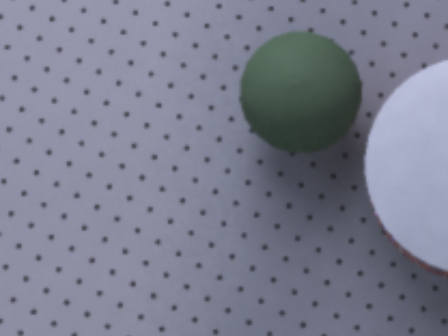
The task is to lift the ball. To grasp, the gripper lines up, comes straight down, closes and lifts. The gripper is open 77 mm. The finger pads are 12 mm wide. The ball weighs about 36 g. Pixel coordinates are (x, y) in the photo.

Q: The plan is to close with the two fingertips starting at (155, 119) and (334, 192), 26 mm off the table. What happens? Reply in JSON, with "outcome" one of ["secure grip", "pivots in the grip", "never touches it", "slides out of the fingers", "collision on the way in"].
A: {"outcome": "never touches it"}
